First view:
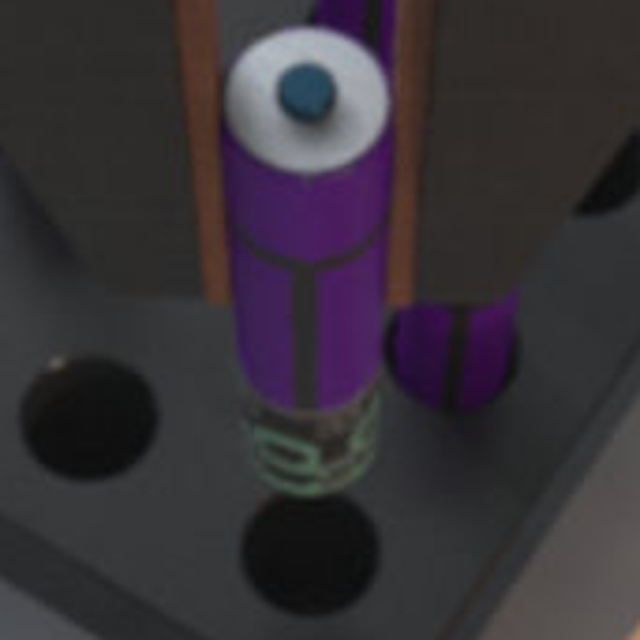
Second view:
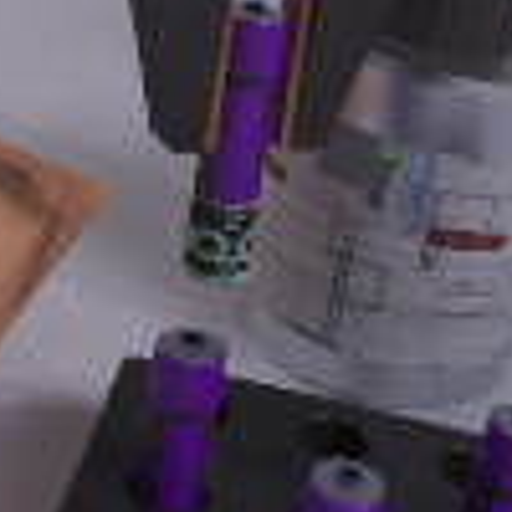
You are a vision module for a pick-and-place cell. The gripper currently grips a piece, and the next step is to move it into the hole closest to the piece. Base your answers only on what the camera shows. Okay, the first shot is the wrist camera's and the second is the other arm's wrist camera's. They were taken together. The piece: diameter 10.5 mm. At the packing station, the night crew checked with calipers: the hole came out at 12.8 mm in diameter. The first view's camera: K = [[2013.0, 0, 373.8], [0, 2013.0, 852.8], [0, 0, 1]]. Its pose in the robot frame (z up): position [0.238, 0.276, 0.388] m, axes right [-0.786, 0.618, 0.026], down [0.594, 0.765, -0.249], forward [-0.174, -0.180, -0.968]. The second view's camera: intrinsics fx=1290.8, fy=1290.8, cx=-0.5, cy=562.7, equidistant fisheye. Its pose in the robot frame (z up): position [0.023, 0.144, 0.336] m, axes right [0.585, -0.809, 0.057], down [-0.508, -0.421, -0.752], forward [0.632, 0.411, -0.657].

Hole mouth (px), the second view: (193, 406)
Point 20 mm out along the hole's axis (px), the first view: (310, 456)
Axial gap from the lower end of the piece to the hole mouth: 25.8 mm

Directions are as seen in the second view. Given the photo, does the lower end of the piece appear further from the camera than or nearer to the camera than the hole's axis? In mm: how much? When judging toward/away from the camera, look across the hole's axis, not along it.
Further, 0.9 mm

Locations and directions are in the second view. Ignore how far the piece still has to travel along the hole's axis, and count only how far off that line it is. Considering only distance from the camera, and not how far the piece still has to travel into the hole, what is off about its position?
It is too far from the camera
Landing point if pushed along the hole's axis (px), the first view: (311, 561)
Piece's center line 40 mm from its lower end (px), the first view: (307, 140)
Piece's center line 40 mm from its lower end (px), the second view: (250, 36)

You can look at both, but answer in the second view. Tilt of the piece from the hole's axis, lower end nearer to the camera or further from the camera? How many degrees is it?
0°

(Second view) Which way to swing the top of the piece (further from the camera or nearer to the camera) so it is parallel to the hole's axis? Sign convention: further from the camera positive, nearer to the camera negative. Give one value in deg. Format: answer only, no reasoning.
0
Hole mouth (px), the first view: (311, 551)
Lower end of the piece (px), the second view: (213, 271)
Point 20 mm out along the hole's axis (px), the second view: (211, 305)

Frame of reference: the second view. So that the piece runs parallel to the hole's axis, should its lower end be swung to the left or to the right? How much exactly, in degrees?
0°
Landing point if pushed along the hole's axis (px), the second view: (191, 403)
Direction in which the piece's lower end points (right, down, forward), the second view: [-0.06, 0.75, 0.66]
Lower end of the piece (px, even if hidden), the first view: (310, 436)

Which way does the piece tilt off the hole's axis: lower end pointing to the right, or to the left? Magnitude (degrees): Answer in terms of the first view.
0°

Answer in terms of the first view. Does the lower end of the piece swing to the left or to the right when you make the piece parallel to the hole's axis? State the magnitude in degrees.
0°
